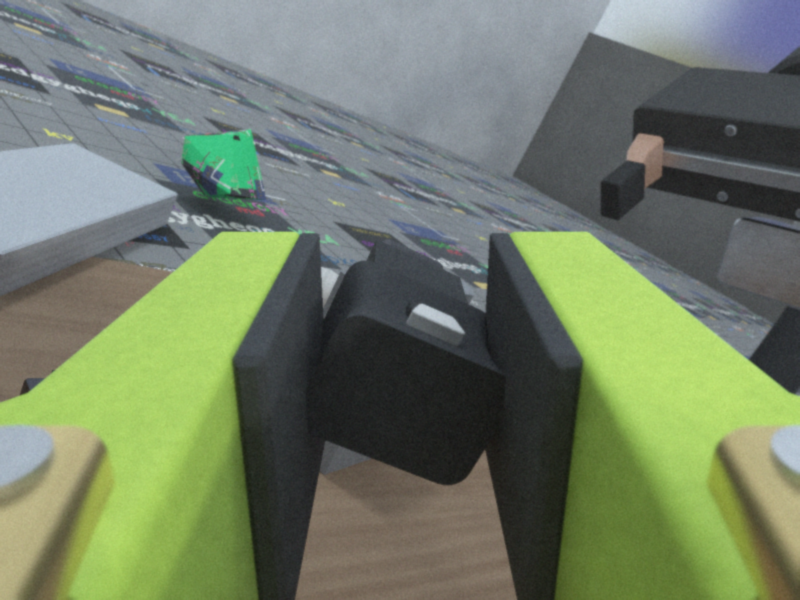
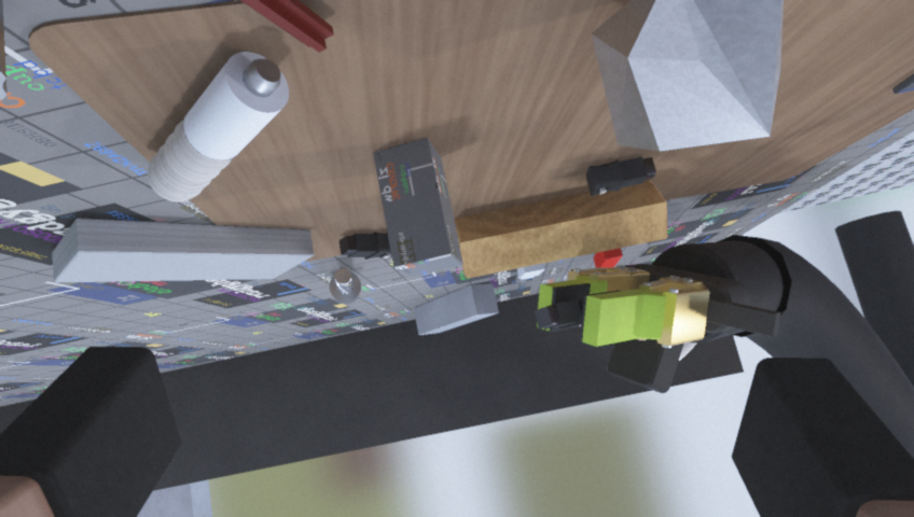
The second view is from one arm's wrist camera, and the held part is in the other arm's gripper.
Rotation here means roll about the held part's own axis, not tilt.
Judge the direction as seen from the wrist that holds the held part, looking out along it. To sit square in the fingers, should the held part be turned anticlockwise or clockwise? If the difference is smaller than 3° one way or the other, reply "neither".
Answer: anticlockwise
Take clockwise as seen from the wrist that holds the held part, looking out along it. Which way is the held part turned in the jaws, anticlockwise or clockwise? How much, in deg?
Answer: 25.6° clockwise
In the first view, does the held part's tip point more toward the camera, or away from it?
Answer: away
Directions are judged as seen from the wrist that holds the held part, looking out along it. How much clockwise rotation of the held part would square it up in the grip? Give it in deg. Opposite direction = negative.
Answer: -25.6
